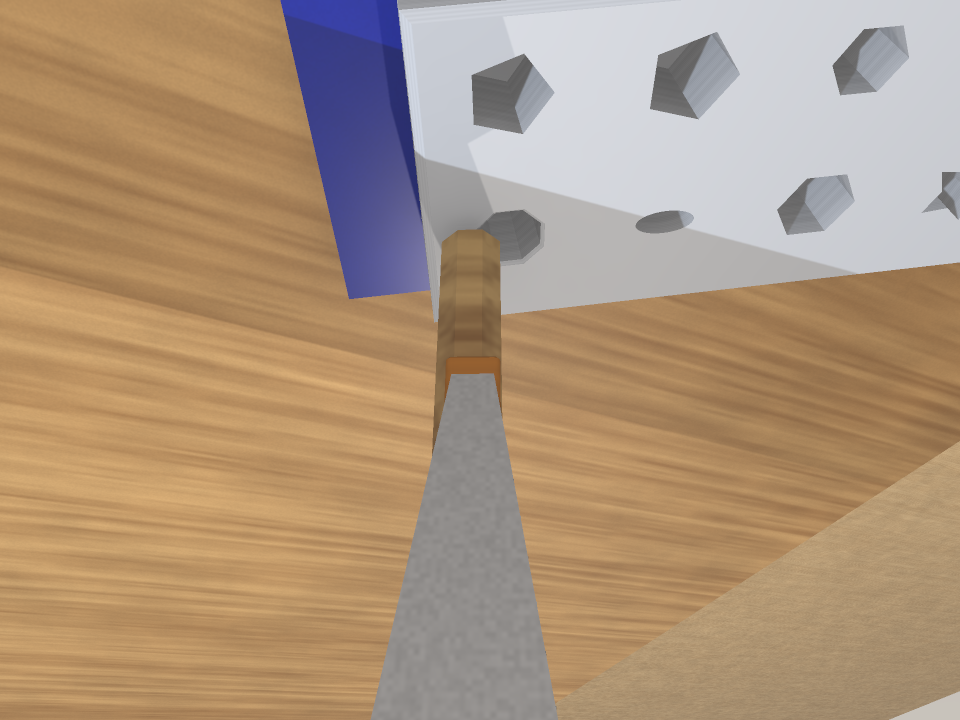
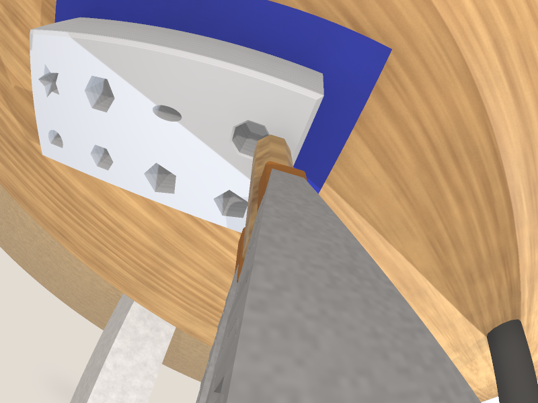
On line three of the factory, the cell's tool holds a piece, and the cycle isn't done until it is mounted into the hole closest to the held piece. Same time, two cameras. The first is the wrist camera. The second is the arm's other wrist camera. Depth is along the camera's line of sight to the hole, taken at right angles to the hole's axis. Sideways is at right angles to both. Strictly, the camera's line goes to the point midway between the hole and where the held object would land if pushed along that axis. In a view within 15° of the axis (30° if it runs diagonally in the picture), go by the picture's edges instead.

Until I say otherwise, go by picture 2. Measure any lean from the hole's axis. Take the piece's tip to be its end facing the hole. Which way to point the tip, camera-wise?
Toward the camera.
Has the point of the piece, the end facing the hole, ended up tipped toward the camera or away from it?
Away from it
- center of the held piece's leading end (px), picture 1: x=471, y=249
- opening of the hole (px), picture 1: x=509, y=238
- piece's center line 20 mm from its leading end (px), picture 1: x=470, y=327
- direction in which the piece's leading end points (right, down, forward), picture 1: [0.01, -0.83, 0.56]
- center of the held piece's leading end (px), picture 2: x=272, y=151
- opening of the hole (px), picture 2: x=250, y=140
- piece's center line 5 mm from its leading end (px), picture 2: x=272, y=157
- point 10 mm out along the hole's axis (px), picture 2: x=243, y=154
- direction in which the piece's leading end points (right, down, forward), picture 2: [0.00, -0.56, 0.83]
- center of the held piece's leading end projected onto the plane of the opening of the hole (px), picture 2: x=273, y=148
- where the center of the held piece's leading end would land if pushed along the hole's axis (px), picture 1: x=469, y=242
